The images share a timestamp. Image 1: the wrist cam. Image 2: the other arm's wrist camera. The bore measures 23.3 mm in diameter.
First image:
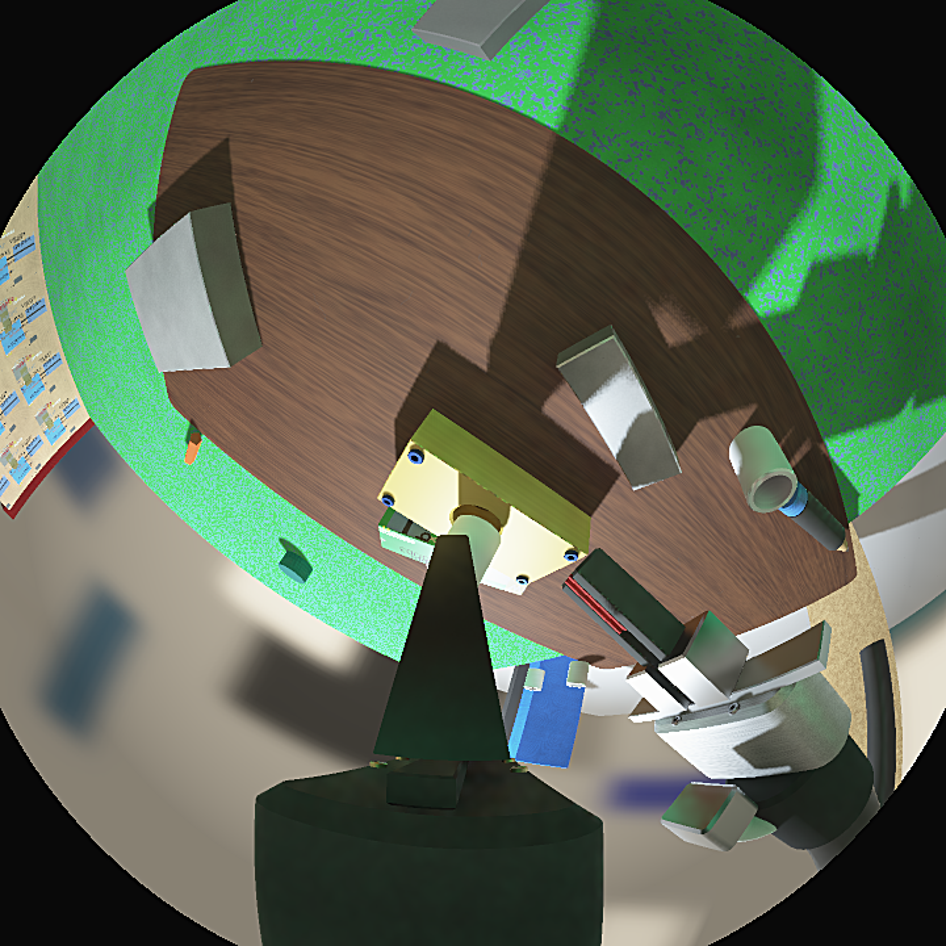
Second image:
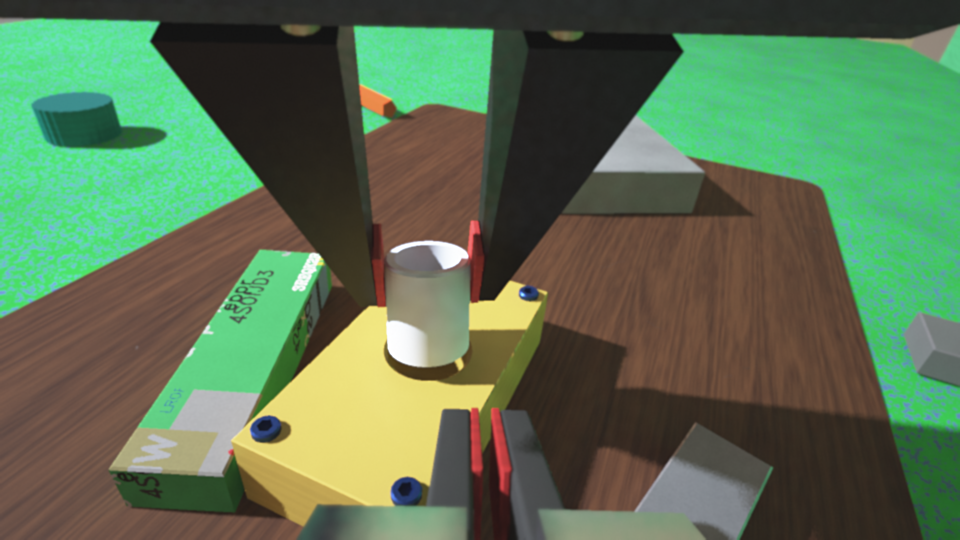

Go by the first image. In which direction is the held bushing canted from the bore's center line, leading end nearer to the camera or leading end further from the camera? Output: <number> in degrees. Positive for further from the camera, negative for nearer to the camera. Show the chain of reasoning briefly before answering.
If it were straight, the held bushing would be seen about 55° from end-on
It's seen about 59° from end-on
Its rear end leans 59 - 55 = 4° further from the camera, so its leading end points nearer to the camera
Answer: -4
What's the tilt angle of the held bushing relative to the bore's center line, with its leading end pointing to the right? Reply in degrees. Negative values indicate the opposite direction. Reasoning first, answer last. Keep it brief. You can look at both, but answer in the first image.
Leading end at (478, 532)
10 mm back along its center line: (468, 549)
If it were straight, that would be at (471, 550)
The difference has a component of 3.5 px to the left
At about 2.33 px/mm, that's 3.5 / 2.33 = 1.5 mm
Its rear end leans asin(1.5 / 10) = 9° that way, so its leading end points to the right
Answer: +9
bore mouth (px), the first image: (475, 523)
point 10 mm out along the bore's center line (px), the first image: (469, 541)
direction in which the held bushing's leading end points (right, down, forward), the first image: [0.44, -0.64, 0.64]
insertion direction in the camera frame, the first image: [0.29, -0.66, 0.69]
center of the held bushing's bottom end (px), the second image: (428, 343)
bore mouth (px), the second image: (428, 348)
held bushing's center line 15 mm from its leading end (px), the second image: (428, 296)
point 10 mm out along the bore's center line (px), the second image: (429, 322)
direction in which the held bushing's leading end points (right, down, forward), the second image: [-0.03, 0.91, 0.42]
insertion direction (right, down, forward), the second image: [-0.08, 0.83, 0.55]
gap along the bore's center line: 4.2 mm
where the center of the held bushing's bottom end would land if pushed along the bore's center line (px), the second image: (428, 354)
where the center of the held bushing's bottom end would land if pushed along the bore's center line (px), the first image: (480, 525)
